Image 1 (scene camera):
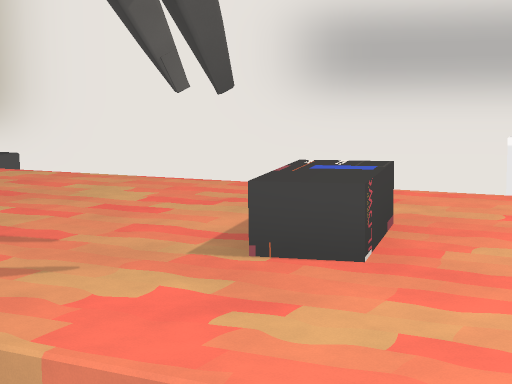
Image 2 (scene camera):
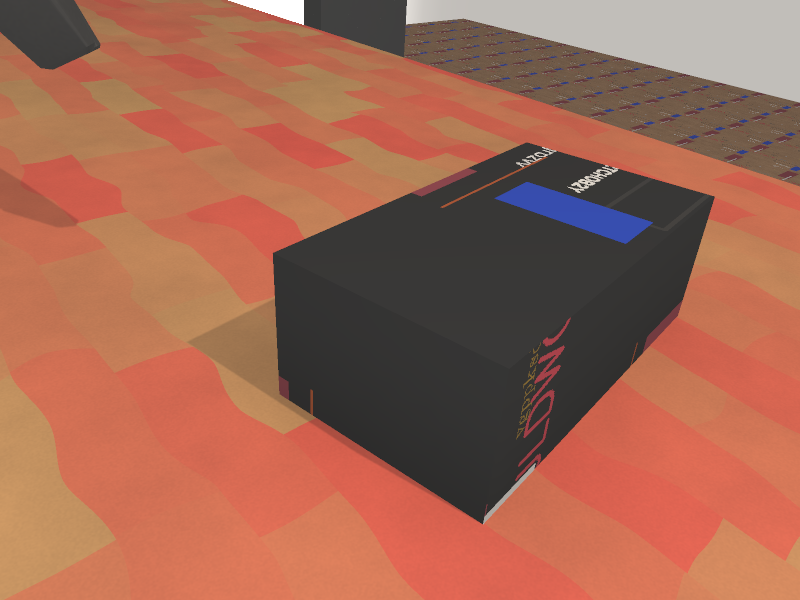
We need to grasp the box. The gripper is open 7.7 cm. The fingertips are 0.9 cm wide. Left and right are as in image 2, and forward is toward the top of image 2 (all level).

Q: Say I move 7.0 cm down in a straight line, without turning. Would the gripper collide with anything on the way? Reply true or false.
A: false
